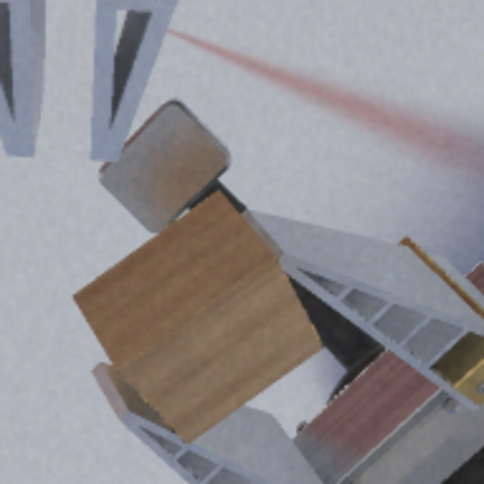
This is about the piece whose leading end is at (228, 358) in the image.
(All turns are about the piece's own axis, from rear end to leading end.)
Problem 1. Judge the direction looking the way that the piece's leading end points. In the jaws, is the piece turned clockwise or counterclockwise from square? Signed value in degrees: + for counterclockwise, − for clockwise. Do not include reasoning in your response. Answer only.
16
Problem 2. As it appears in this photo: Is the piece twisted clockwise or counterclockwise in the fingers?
clockwise
